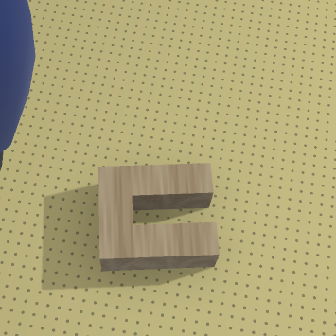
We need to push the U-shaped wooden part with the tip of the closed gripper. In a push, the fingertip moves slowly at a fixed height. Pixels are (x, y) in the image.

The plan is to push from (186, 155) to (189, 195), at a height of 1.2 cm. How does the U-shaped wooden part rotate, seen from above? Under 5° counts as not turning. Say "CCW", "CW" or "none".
CW
